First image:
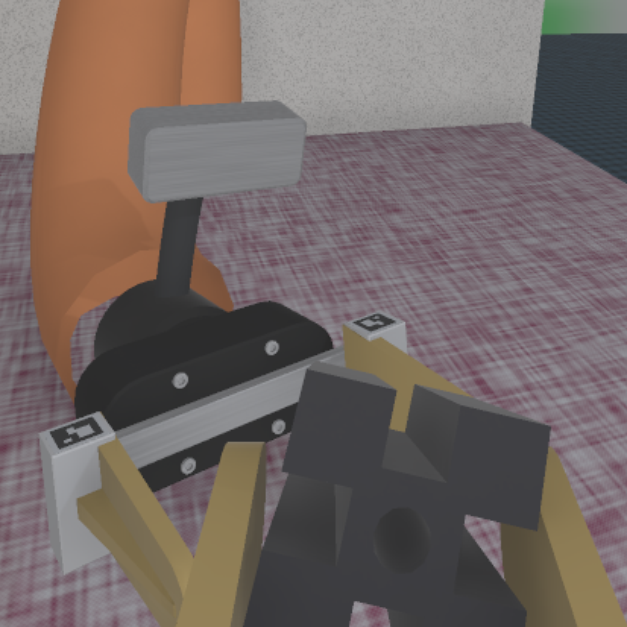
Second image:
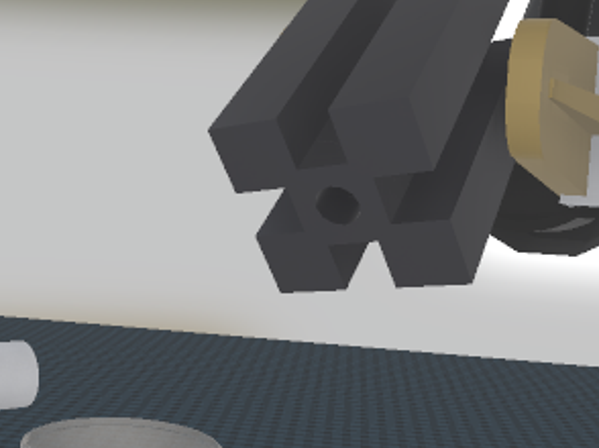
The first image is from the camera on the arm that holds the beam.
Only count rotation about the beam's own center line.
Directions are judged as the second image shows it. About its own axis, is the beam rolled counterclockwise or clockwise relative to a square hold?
counterclockwise

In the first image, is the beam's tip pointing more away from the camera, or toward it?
away
